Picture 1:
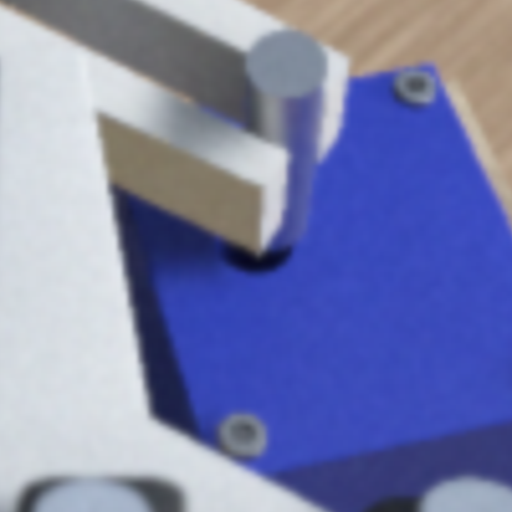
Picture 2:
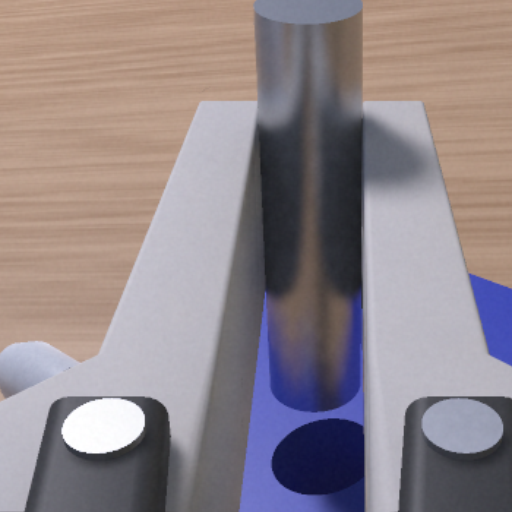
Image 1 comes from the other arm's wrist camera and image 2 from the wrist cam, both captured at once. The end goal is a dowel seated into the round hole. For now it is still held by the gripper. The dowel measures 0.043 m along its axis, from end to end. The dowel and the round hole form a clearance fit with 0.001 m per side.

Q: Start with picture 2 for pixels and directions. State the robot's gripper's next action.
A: Tilt the dowel's top 9 deg left, pivoting on its leading end. Shift the dowel 0.8 mm left and 2.3 mm to the near side. Then push it straight in.
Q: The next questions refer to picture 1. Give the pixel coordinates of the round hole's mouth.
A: [253, 240]
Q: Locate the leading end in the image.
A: [273, 218]
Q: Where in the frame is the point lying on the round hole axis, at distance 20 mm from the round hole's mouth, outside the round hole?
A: [268, 162]
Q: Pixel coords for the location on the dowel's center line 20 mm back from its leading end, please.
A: [278, 153]
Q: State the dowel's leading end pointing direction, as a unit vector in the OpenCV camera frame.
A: [0.09, 0.47, 0.88]
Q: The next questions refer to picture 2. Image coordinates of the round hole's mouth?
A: [324, 455]
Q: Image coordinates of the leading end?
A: [315, 382]
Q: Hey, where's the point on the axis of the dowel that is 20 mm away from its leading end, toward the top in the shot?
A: [312, 223]
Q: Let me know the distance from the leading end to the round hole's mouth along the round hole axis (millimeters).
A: 8.3
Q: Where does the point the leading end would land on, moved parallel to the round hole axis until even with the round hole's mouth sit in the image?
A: [328, 439]
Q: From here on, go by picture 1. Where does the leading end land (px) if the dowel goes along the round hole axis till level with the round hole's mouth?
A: [266, 249]
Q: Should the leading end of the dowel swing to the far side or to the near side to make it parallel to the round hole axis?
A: near side
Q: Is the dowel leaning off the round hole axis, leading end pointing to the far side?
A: yes
